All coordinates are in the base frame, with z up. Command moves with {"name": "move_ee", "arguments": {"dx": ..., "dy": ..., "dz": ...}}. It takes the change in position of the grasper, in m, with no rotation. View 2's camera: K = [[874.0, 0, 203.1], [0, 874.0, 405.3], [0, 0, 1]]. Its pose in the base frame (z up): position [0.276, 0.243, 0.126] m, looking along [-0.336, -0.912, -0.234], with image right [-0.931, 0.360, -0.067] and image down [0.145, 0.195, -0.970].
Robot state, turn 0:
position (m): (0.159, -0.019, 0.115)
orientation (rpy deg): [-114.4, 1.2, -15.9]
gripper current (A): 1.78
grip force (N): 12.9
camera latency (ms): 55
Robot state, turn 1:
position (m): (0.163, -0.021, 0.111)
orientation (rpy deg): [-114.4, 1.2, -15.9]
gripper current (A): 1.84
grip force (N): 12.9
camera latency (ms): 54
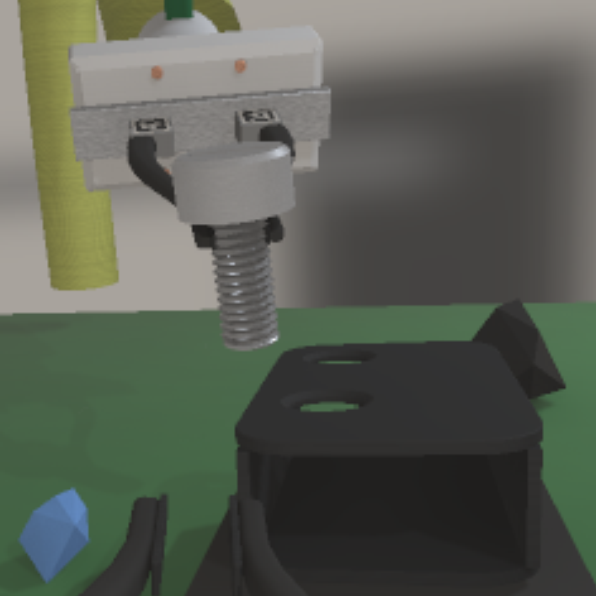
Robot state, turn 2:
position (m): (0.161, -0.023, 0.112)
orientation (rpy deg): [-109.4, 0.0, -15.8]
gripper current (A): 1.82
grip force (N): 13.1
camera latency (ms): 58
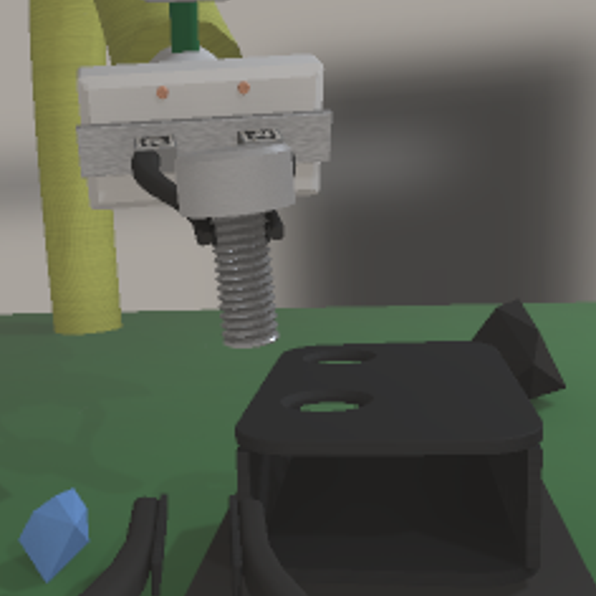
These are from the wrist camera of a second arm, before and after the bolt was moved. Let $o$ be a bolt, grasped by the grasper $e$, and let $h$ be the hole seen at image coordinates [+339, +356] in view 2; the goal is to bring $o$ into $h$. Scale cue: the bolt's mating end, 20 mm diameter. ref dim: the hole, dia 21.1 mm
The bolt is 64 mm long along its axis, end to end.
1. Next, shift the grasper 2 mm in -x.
{"name": "move_ee", "arguments": {"dx": -0.002, "dy": 0.000, "dz": 0.000}}
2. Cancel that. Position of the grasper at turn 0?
(0.159, -0.019, 0.115)
